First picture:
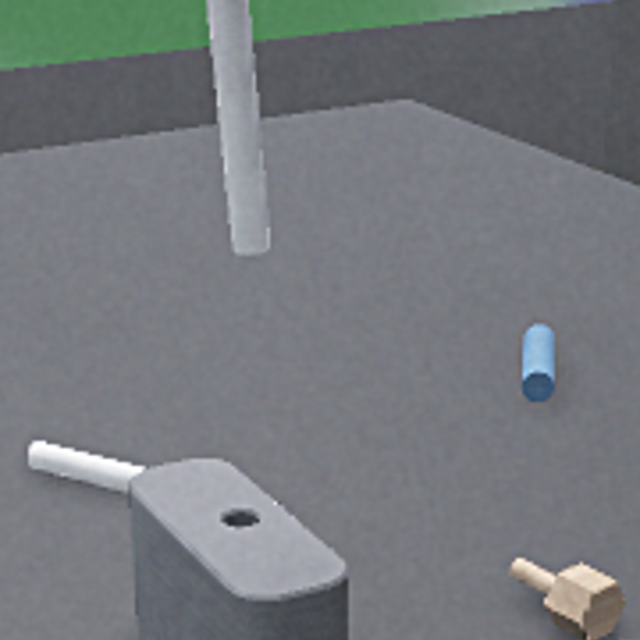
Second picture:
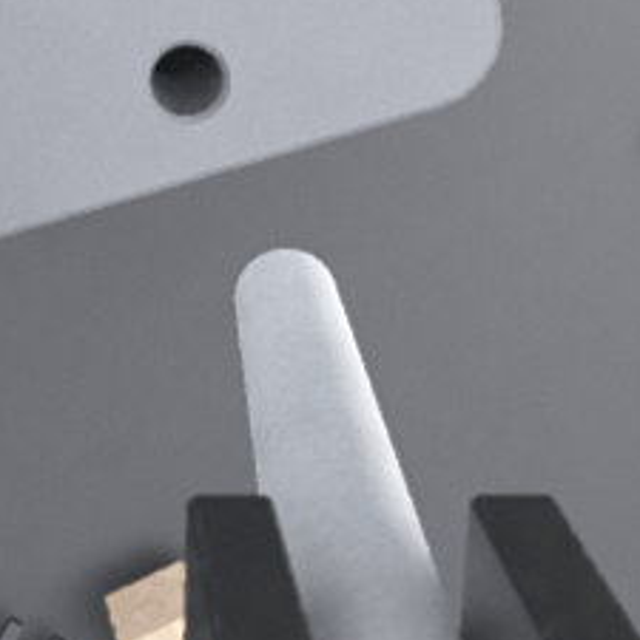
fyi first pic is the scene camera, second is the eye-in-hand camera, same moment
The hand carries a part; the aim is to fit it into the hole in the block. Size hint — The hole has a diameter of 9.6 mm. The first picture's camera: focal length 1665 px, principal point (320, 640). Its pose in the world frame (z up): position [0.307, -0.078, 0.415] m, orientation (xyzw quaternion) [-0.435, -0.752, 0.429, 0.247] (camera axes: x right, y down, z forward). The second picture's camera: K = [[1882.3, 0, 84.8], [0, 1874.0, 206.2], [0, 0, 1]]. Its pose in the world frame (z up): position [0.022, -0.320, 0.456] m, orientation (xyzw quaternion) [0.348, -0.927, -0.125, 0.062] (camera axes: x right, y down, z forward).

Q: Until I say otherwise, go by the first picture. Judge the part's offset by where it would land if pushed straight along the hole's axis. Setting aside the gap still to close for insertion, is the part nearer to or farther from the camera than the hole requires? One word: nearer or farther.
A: farther

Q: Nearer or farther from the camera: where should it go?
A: nearer

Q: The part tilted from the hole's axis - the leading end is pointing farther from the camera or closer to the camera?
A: Farther

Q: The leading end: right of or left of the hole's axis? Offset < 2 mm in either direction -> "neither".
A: Right

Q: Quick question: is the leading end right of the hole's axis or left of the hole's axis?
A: Right

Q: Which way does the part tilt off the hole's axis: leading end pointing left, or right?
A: Right

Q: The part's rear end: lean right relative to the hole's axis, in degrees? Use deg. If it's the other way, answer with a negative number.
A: -4
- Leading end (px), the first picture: (251, 247)
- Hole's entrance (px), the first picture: (240, 517)
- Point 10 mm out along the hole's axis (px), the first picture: (239, 483)
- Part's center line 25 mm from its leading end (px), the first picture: (242, 147)
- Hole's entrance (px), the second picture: (187, 81)
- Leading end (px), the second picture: (285, 298)
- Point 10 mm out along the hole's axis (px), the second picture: (193, 98)
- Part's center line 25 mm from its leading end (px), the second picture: (303, 372)
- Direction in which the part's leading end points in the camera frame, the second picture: [0.05, -0.19, 0.98]
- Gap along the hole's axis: 71.8 mm
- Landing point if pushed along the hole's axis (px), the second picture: (214, 120)
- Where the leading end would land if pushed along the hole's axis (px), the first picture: (258, 510)

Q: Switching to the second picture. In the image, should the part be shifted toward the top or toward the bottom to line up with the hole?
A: Toward the top

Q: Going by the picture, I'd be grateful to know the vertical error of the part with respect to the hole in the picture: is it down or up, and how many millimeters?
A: Down, 5.2 mm
